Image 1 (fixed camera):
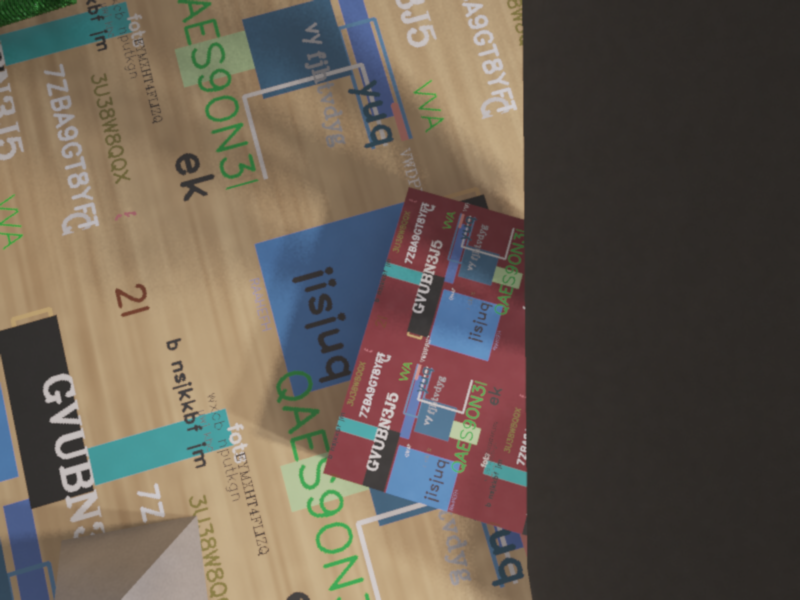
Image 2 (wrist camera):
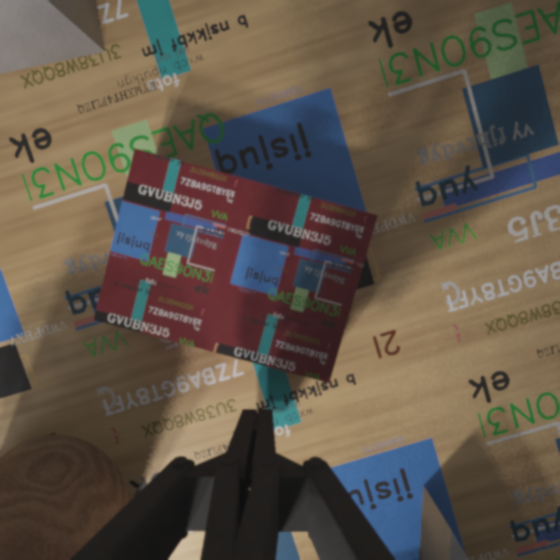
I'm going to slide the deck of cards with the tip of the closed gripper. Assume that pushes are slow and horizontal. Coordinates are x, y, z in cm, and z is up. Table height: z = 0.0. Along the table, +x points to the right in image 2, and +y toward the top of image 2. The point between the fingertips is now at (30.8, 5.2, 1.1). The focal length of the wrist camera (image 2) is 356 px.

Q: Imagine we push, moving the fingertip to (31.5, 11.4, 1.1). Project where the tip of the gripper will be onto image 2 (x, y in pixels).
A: (273, 284)

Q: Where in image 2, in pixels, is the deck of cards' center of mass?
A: (237, 267)

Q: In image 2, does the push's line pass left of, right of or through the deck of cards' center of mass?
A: Right of it

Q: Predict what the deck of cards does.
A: It slides, and turns counterclockwise by about 25° (seen from above).

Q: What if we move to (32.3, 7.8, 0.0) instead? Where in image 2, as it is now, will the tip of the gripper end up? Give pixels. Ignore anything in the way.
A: (291, 362)

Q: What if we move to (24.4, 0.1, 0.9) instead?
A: (113, 535)

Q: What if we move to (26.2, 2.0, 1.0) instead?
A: (154, 497)

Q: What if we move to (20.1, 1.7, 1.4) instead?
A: (8, 509)
